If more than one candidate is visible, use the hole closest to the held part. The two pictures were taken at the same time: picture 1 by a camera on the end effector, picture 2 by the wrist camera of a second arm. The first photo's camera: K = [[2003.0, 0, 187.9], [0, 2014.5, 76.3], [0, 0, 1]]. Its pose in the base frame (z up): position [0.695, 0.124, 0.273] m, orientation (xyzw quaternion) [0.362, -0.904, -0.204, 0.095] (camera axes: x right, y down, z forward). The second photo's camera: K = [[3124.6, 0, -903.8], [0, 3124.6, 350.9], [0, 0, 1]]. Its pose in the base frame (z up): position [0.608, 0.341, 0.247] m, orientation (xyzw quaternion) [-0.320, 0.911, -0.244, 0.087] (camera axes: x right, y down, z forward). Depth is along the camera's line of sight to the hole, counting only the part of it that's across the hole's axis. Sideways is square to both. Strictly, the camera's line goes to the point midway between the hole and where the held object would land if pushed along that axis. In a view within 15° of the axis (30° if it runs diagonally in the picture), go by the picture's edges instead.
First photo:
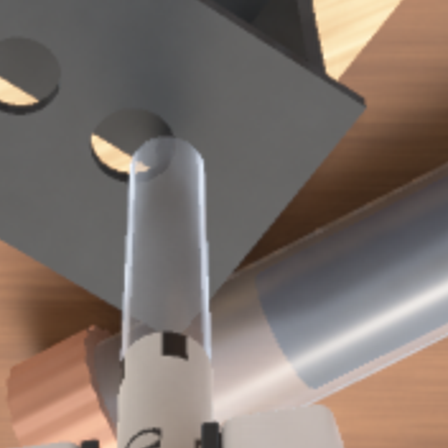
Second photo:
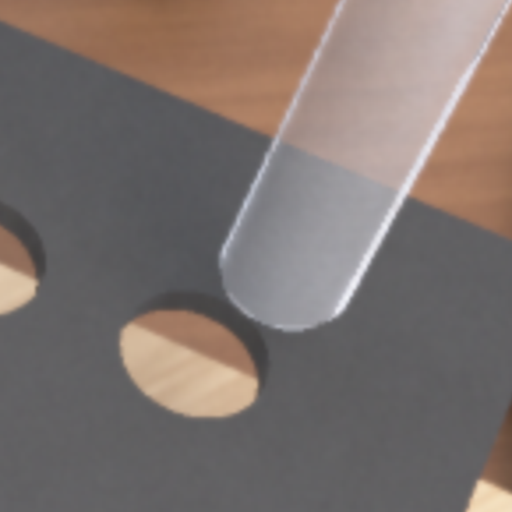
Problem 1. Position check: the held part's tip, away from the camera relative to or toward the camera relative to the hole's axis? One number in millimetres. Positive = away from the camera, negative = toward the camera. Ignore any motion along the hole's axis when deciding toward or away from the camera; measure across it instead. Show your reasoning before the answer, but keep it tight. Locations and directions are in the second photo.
The second photo: leading end at (281, 282), hole at (195, 353)
The first photo: leading end at (166, 167), hole at (133, 146)
Let g be the gap along the axis, d the offset away from the second photo's camera, and s the offset to the right in the second photo
s ≈ 2.4 mm
In the second photo it looks 7.0 mm out along the axis: 0.58 g + 0.82 d - 0.01 s = 7.0
In the first photo it looks 2.5 mm out along the axis: 0.47 g - 0.68 d + 0.57 s = 2.5
Solving: g = 7.3 mm, d = 3.4 mm
Answer: 3.4
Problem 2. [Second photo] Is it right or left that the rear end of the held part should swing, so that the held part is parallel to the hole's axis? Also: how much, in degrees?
right, 3°
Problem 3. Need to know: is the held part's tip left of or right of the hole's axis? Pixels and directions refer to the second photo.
right
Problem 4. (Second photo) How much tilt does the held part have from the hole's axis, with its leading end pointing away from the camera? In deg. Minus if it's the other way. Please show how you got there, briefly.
Leading end at (281, 282)
20 mm back along its center line: (374, 99)
If it were straight, that would be at (385, 116)
The difference has a component of 10.0 px away from the camera
At about 12.58 px/mm, that's 10.0 / 12.58 = 0.8 mm
Its rear end leans asin(0.8 / 20) = 2° that way, so its leading end points toward the camera
Answer: -2
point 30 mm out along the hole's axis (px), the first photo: (132, 276)
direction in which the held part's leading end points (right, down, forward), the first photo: [-0.01, -0.38, 0.93]
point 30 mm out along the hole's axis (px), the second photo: (341, 110)
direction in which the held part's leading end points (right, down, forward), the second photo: [0.02, 0.56, 0.83]
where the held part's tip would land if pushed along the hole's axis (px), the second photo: (247, 336)
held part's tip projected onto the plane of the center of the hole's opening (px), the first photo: (166, 138)
